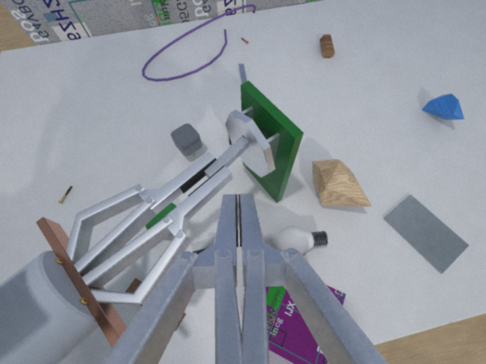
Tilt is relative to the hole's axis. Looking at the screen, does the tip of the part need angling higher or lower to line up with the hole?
Lower
